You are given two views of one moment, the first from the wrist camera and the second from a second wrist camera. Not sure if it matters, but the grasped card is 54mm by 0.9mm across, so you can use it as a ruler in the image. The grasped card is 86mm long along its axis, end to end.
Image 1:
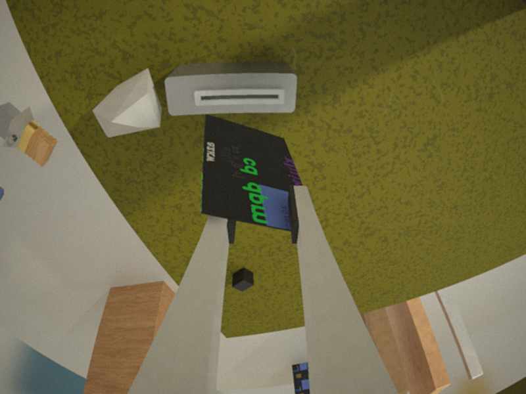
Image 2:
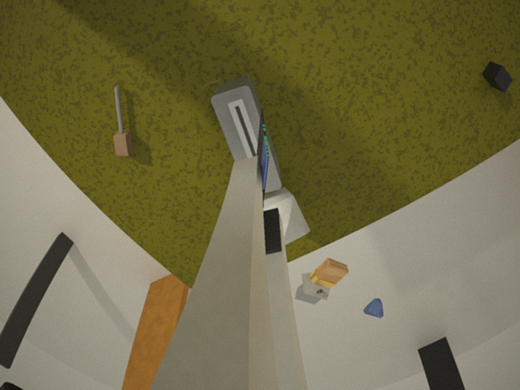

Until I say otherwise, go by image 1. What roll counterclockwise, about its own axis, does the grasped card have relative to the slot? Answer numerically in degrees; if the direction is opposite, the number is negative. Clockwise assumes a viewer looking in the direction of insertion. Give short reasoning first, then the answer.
Across its tip, its midline runs from [207, 114] to [281, 138]
Matched to the slot, that would run from [205, 129] to [285, 124]
So it's rolled about 23° clockwise
Final answer: -23
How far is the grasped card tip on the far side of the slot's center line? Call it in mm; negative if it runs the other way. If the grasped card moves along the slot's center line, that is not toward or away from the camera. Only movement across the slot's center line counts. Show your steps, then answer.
Image 1: tip at [246, 126], slot at [239, 97]
Image 2: tip at [257, 147], slot at [248, 139]
Let g be the gap along the axis, d the offset away from image 1's camera, and s the offset to the right in image 1
s ≈ 5.3 mm
In image 1 it looks 18.5 mm out along the axis: 0.33 g + 0.94 d - 0.04 s = 18.5
In image 2 it looks 5.2 mm out along the axis: 0.4 g - 0.3 d - 0.86 s = 5.2
Solving: g = 31.1 mm, d = 9.0 mm
Final answer: 9.0
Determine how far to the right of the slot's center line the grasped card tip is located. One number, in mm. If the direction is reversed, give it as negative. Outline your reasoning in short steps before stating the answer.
Tip at [246, 126], slot at [239, 97]
Gap along the axis ≈ 31.2 mm
Pushed straight in, it lands at [246, 108]
Its miss has a component of 7.3 px right
Scale that way ≈ 1.39 px/mm
Offset = 7.3 / 1.39 = 5.3 mm
Final answer: 5.3
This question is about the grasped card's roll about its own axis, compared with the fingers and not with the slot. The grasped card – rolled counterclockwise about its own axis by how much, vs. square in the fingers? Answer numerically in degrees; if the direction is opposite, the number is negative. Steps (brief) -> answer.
Across its tip, its midline runs from [207, 114] to [281, 138]
Square in the fingers, that would run from [205, 129] to [285, 124]
So it's rolled about 24° clockwise
Final answer: -24
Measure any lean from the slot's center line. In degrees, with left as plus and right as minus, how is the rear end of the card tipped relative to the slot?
-5°
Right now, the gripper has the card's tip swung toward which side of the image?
Left
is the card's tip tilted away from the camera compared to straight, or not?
no
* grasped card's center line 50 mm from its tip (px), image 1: [255, 173]
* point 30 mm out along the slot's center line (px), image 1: [238, 112]
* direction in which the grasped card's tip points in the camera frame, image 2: [-0.02, -0.48, 0.88]
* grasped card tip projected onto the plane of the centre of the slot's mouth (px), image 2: [257, 130]
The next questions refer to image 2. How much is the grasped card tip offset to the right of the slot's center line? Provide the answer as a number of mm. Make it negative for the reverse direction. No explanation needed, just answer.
6.9
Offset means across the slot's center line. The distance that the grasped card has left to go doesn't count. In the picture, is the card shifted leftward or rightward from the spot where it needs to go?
It's shifted rightward.
